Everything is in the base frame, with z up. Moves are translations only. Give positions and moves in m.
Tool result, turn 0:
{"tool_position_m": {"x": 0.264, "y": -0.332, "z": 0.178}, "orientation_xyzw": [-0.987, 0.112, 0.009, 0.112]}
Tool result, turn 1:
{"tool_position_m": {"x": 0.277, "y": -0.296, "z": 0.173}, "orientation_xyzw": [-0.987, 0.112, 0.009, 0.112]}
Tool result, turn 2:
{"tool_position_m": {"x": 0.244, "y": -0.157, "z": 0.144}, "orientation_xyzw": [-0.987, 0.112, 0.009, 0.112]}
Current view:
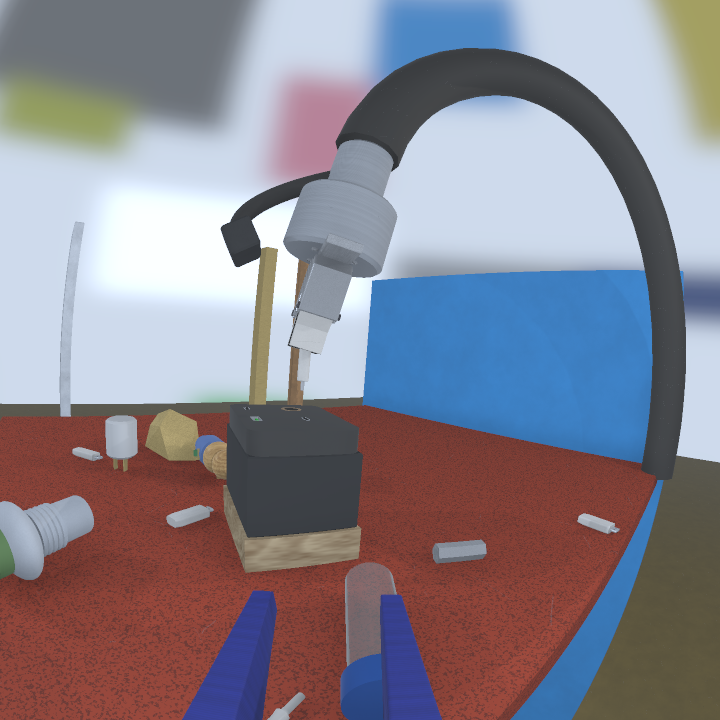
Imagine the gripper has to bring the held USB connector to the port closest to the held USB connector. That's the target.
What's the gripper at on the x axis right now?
0.244 m

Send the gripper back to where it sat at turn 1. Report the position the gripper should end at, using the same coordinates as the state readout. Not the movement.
{"x": 0.277, "y": -0.296, "z": 0.173}
